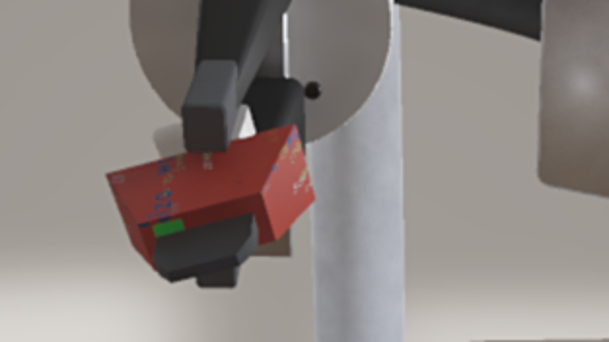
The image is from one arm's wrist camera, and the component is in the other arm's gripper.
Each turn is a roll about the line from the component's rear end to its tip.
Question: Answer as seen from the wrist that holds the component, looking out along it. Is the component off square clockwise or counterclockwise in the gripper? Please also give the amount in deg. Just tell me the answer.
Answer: Clockwise, 14°
